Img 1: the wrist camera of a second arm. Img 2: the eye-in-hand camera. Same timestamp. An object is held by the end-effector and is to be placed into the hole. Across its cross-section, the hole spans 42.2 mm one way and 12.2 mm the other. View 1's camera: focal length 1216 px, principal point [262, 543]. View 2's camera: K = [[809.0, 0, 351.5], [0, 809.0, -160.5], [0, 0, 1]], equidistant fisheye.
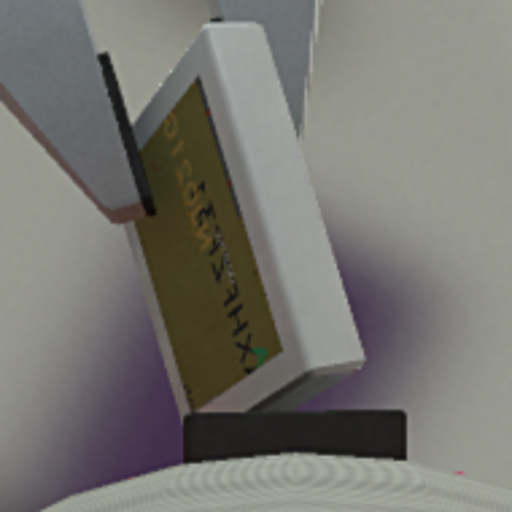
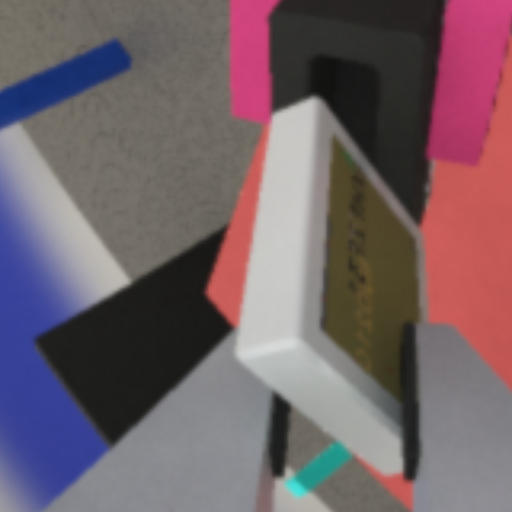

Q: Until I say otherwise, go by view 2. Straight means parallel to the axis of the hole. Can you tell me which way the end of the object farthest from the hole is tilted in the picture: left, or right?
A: Right
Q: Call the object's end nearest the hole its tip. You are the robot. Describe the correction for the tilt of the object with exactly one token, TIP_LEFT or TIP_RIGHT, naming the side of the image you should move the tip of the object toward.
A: TIP_RIGHT
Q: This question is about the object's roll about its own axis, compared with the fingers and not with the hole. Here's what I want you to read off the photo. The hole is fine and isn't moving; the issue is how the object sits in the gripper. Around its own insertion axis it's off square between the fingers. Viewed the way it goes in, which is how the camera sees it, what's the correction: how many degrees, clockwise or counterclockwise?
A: 30.1 degrees clockwise
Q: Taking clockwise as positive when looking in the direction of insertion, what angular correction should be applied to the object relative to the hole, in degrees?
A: 30.1°
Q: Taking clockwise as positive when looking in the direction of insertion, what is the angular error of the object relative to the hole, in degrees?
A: -30.1°
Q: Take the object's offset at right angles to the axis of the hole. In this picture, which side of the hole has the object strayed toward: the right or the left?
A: It has strayed toward the right.
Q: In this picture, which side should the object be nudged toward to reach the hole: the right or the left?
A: It should be nudged toward the left.
